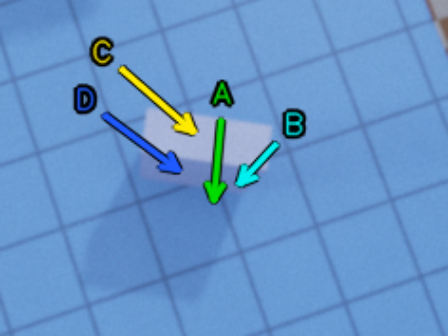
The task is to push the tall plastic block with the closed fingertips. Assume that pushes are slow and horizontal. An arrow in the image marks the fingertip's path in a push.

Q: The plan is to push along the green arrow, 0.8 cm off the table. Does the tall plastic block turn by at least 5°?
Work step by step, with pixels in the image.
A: The push goes from [221, 120] to [213, 199].
In the image, it goes mostly down.
The center of mass is at [199, 154]. Projected to the push's height, it's at [194, 165].
The push's line passes right of the center of mass.
Pushing down, right of the center of mass, turns it clockwise.
Answer: Yes
